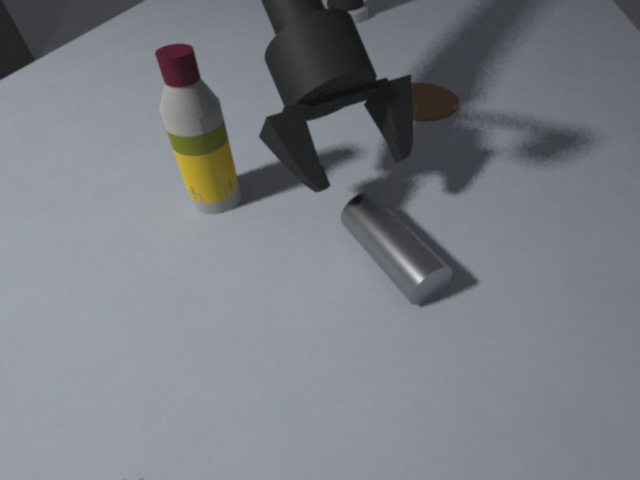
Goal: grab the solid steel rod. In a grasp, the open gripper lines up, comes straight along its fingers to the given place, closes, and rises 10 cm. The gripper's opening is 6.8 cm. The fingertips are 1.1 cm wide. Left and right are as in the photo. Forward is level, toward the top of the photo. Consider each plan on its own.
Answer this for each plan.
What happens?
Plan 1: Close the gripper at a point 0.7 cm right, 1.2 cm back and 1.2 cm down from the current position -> The fingers miss it, and close on air.
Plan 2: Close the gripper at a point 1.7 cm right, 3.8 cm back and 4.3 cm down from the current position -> It's held firmly, and lifts cleanly.
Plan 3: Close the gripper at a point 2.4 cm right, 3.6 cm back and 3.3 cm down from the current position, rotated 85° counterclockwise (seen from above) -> A finger hits the solid steel rod on the way in.
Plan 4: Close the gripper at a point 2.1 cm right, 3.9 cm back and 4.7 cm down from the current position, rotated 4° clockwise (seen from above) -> It's held firmly, and lifts cleanly.
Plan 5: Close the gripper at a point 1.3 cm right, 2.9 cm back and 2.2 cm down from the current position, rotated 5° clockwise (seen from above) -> It slips out of the fingers as they lift.
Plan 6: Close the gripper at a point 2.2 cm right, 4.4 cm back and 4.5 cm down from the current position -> It's held firmly, and lifts cleanly.
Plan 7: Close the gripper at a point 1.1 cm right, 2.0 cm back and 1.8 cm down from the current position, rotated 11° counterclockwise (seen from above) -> A finger hits the bottle on the way in.
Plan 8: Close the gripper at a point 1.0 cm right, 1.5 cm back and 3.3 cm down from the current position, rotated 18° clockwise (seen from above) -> It slips out of the fingers as they lift.
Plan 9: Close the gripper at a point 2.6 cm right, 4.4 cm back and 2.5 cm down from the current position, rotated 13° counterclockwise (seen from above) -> It slips out of the fingers as they lift.
